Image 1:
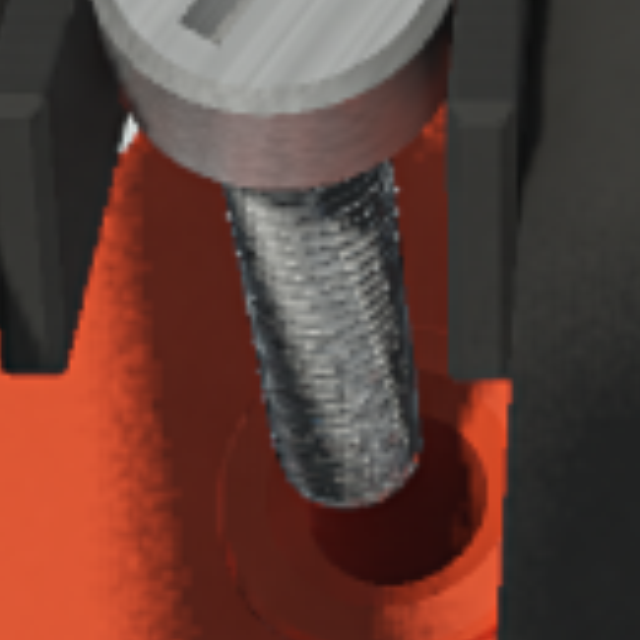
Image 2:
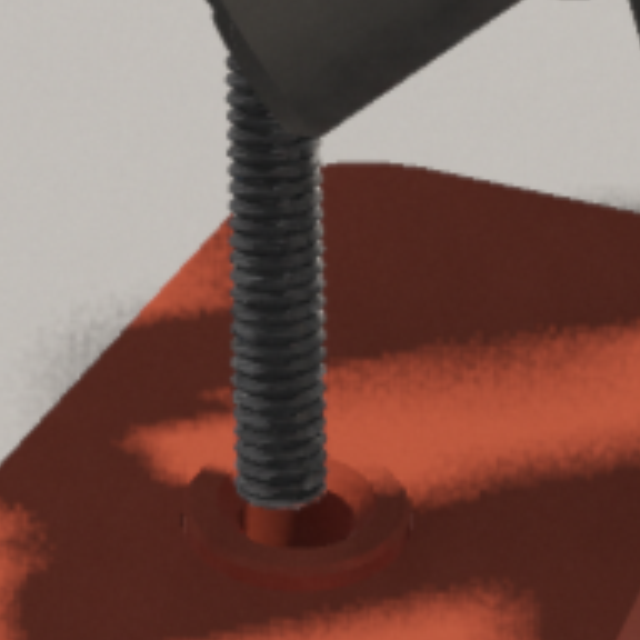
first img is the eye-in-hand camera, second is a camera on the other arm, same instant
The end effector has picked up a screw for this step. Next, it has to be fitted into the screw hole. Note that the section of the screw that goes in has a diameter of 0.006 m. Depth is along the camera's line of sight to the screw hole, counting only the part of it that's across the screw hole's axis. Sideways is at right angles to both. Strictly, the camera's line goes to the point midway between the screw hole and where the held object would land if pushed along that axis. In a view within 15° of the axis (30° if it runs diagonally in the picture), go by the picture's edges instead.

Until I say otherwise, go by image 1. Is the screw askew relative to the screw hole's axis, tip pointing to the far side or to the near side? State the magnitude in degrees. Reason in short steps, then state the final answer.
If it were straight, the screw would be seen about 25° from end-on
It's seen about 22° from end-on
Its back end leans 25 - 22 = 3° to the near side, so its tip points to the far side
Answer: Far side, 3°
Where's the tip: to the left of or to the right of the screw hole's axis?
Left
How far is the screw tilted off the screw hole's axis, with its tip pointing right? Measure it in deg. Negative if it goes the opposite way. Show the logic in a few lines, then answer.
Tip at (348, 443)
30 mm back along its center line: (296, 100)
If it were straight, that would be at (169, 102)
The difference has a component of 114.1 px right
At about 30.48 px/mm, that's 114.1 / 30.48 = 3.7 mm
Its back end leans asin(3.7 / 30) = 7° that way, so its tip points left
Answer: -7
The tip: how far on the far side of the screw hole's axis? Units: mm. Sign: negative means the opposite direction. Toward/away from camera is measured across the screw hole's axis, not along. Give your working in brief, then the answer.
Image 1: tip at (348, 443), screw hole at (390, 485)
Image 2: tip at (281, 490), screw hole at (296, 499)
Let g be the gap along the axis, d the offset away from image 1's camera, and s the offset to the right in image 1
s ≈ -0.7 mm
In image 1 it looks 2.3 mm out along the axis: 0.41 g + 0.91 d + 0.01 s = 2.3
In image 2 it looks 0.5 mm out along the axis: 0.82 g - 0.34 d + 0.46 s = 0.5
Solving: g = 1.7 mm, d = 1.8 mm
Answer: 1.8
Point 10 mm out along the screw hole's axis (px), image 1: (341, 389)
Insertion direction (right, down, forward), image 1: [0.12, 0.46, 0.88]
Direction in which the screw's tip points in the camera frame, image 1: [-0.02, 0.46, 0.89]
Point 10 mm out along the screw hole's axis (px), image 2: (296, 365)
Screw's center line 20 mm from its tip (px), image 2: (275, 192)
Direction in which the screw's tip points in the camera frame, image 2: [0.03, 0.98, 0.21]
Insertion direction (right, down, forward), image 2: [0.02, 0.94, 0.34]
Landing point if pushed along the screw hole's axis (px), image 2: (281, 514)
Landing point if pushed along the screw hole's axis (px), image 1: (357, 459)
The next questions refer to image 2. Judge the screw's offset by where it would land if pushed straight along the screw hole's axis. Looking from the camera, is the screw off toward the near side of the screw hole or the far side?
Near side
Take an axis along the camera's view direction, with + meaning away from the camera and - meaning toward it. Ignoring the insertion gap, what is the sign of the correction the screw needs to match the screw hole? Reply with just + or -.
+
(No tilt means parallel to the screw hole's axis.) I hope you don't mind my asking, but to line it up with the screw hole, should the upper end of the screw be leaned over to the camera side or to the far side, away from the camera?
Camera side
